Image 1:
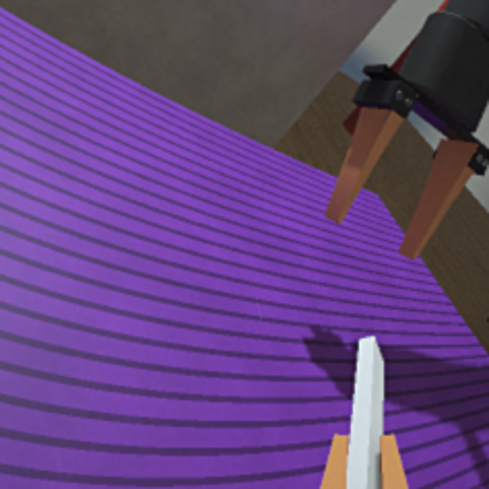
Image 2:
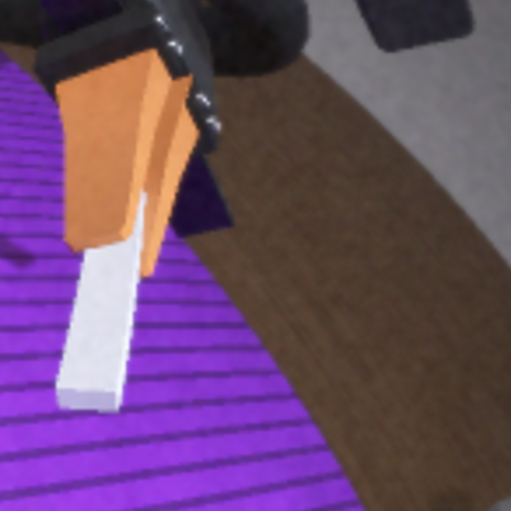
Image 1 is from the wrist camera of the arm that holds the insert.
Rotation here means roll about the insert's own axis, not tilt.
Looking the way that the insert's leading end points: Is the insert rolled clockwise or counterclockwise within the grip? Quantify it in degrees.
counterclockwise, 17°
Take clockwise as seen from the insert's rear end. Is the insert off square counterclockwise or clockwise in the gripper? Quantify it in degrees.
counterclockwise, 17°
